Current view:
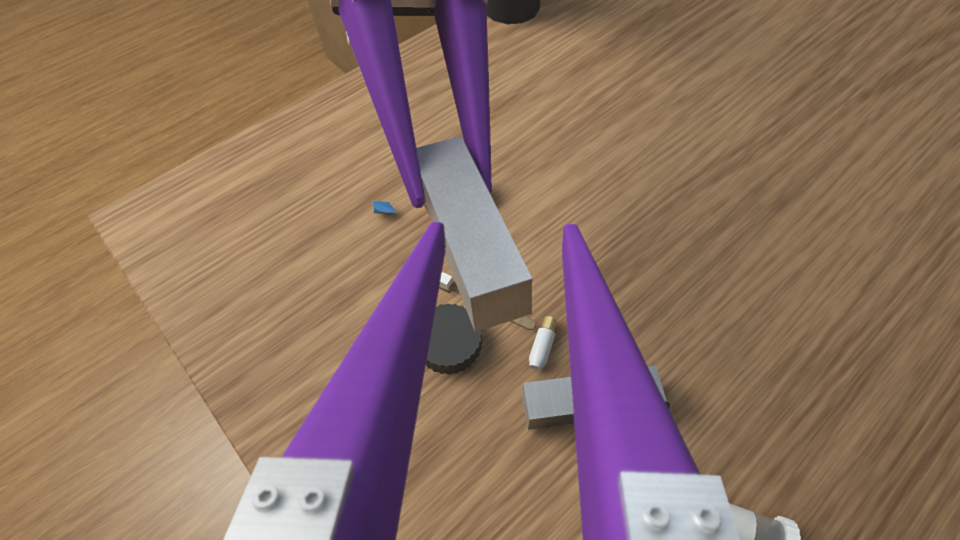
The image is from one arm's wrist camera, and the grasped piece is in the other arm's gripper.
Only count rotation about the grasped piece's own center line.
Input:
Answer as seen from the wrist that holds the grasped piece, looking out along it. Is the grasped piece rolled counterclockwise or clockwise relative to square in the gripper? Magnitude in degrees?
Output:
clockwise, 13°

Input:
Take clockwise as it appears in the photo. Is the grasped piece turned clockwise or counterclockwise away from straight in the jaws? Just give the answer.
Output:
counterclockwise
